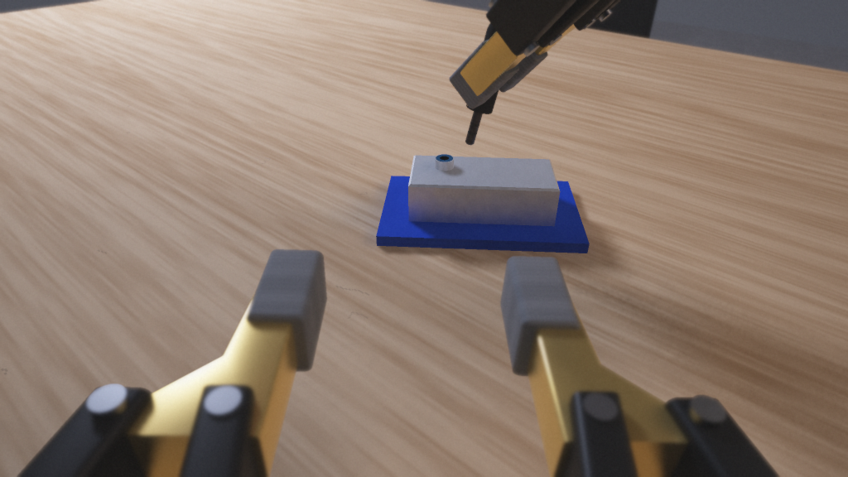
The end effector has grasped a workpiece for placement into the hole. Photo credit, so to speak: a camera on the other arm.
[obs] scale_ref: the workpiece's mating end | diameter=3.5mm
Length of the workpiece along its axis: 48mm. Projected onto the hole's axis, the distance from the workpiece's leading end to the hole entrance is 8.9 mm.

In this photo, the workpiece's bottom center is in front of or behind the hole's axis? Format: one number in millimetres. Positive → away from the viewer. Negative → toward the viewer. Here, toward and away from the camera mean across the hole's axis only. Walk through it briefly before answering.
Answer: Bottom at [469, 143], hole at [444, 158]
Gap along the axis ≈ 8.9 mm
Pushed straight in, it lands at [468, 164]
Its miss has a component of 6.0 px toward the viewer
Scale that way ≈ 1.1 px/mm
Offset = 6.0 / 1.1 = 5.5 mm
=> -5.5
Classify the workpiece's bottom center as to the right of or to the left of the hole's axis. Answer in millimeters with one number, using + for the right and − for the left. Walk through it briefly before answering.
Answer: Bottom at [469, 143], hole at [444, 158]
Gap along the axis ≈ 8.9 mm
Pushed straight in, it lands at [468, 164]
Its miss has a component of 23.9 px to the right
Scale that way ≈ 2.53 px/mm
Offset = 23.9 / 2.53 = 9.4 mm
=> 9.4
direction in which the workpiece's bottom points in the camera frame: [-0.23, 0.82, 0.52]
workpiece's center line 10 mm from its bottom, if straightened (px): [470, 118]
